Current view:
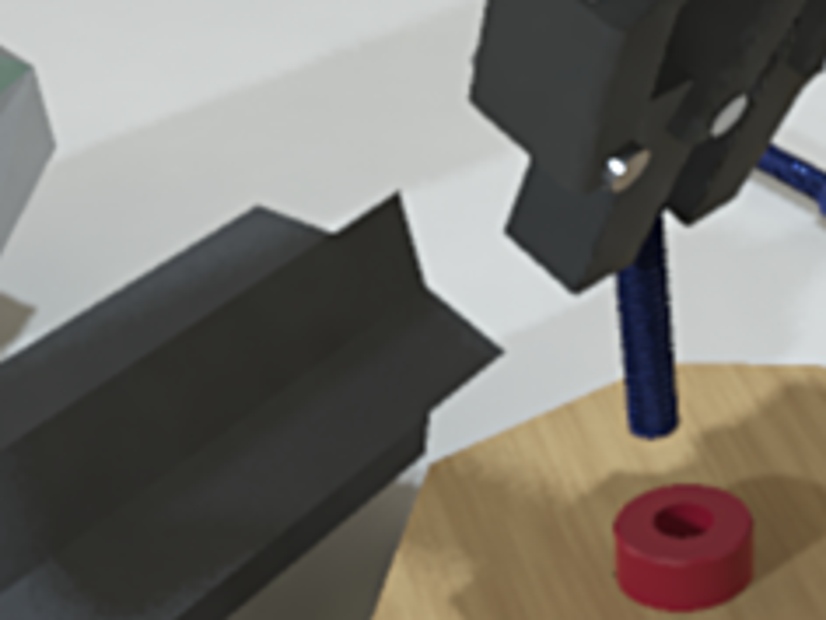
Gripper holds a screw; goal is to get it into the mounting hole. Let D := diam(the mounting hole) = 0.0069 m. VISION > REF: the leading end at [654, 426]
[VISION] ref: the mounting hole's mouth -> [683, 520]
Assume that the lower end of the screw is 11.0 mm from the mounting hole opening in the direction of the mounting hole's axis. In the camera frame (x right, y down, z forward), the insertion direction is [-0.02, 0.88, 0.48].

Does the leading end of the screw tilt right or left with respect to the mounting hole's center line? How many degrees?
Right, 2 degrees
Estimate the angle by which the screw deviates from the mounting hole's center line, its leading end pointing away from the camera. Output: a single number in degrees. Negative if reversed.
+1
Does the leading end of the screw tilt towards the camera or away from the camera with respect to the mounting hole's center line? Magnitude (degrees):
Away, 1 degree
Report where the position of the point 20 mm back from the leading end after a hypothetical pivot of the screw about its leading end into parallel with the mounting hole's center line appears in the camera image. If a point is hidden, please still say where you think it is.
[647, 266]
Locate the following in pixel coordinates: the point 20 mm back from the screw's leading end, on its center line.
[641, 268]
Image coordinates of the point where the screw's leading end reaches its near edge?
[654, 441]
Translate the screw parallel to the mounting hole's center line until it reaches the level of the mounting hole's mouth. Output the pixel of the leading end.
[657, 509]
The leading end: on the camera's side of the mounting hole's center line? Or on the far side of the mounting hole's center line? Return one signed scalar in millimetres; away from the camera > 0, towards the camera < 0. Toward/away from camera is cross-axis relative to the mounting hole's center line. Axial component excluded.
+2
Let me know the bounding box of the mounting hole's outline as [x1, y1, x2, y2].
[652, 502, 714, 538]
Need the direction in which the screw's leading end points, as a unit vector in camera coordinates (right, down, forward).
[0.01, 0.87, 0.50]
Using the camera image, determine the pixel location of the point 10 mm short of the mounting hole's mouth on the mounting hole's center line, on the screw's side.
[680, 444]
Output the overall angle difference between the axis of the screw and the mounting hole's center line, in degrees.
2 degrees
